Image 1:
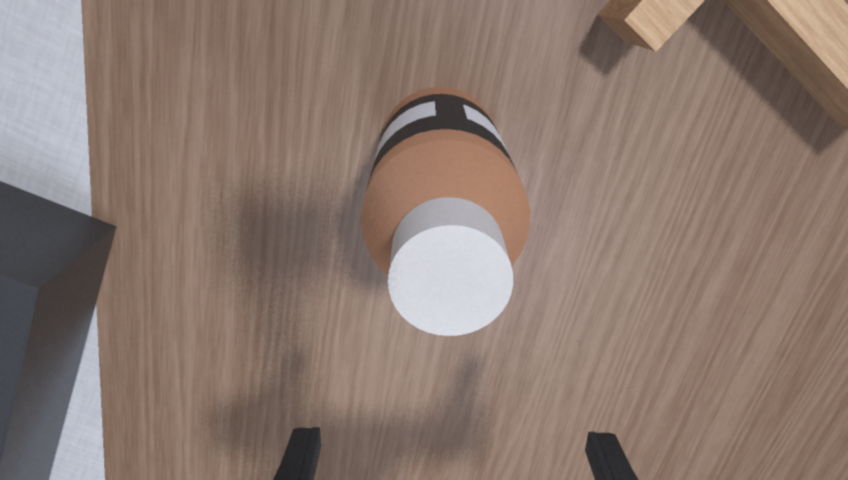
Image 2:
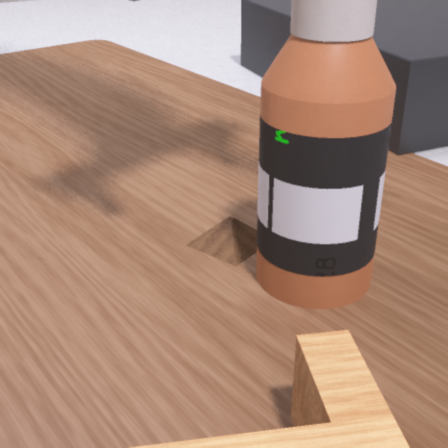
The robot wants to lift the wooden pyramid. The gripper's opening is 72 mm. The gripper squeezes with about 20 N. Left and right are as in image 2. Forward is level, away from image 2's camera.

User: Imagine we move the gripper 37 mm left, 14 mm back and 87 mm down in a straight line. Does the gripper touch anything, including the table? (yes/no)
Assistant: no
